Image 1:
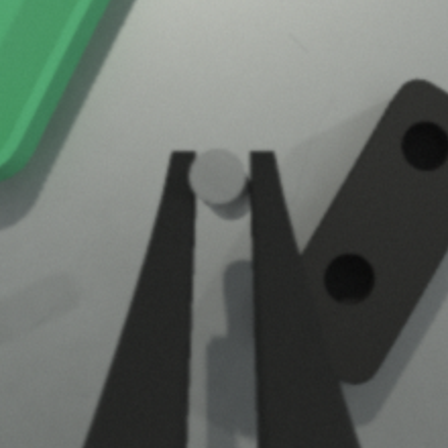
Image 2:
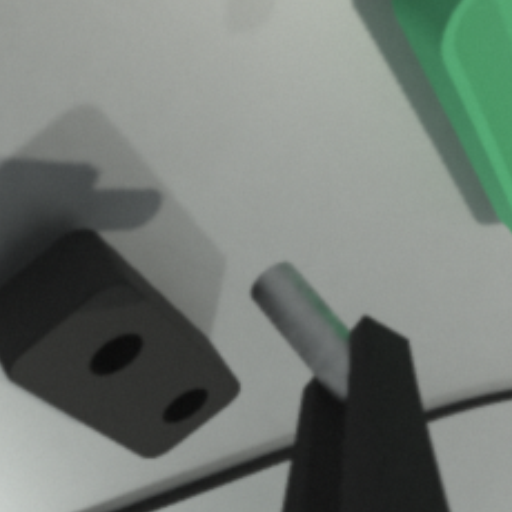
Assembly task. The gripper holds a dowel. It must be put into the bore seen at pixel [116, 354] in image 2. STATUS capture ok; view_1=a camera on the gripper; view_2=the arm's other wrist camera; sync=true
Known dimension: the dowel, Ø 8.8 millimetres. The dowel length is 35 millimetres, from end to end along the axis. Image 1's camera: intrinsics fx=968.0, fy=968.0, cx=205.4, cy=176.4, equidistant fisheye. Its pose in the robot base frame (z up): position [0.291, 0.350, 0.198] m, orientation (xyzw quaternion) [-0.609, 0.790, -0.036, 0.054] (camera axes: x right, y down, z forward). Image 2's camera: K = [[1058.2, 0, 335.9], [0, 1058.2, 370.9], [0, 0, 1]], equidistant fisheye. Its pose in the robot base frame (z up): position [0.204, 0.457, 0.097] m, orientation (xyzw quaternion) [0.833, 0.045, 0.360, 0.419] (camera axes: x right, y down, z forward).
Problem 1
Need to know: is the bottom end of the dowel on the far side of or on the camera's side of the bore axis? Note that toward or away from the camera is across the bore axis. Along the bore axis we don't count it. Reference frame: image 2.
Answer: camera's side

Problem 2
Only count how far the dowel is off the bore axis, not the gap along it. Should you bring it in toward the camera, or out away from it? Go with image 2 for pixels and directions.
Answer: Out away from it

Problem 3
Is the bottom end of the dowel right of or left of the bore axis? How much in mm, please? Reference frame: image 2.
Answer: right, 28.2 mm

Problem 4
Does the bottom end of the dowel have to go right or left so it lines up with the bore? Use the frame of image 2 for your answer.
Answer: left

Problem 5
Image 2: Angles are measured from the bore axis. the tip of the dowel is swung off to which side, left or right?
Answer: left

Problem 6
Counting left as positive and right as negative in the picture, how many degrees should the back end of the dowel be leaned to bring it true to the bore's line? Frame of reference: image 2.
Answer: 2°

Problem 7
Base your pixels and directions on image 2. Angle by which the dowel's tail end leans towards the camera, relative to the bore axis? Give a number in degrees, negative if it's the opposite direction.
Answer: +2
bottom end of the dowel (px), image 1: (231, 197)
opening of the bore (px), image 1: (349, 279)
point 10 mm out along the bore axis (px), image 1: (355, 278)
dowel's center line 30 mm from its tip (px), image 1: (219, 179)
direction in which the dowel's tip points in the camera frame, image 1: [0.09, 0.12, 0.99]
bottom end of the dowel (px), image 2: (272, 282)
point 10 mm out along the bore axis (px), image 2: (145, 399)
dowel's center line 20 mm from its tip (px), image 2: (344, 366)
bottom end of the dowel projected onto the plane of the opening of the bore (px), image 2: (250, 254)
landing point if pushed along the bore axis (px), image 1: (231, 201)
